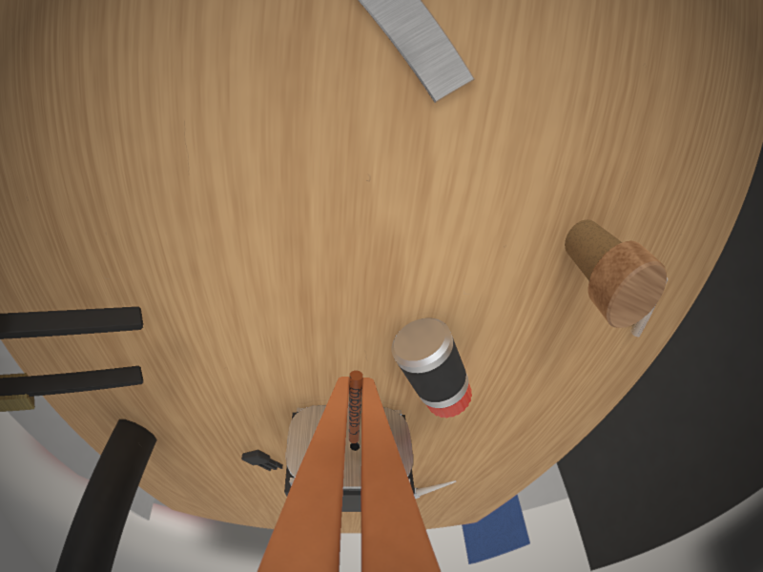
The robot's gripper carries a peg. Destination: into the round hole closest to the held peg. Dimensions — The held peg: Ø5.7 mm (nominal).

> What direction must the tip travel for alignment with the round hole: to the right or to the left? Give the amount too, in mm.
1.0 mm right
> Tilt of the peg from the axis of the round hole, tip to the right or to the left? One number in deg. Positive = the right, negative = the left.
1
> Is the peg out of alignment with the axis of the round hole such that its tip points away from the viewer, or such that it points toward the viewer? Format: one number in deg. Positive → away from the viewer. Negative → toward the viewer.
-4
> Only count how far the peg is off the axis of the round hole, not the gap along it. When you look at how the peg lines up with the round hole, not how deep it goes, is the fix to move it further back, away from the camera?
Yes
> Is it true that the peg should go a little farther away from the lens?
Yes
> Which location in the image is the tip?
[353, 438]
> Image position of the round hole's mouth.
[354, 446]
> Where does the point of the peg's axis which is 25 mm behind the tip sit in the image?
[354, 413]
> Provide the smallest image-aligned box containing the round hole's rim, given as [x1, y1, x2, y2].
[349, 441, 359, 450]
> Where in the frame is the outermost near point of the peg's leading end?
[353, 443]
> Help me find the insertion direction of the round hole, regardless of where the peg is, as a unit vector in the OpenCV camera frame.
[-0.10, 0.80, 0.59]
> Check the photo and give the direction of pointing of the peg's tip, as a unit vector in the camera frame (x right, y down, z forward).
[-0.08, 0.84, 0.53]
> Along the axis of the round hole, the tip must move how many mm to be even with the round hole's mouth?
17.5 mm
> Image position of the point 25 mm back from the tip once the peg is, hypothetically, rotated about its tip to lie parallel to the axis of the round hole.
[355, 416]
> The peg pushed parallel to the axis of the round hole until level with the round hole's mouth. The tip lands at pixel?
[352, 451]
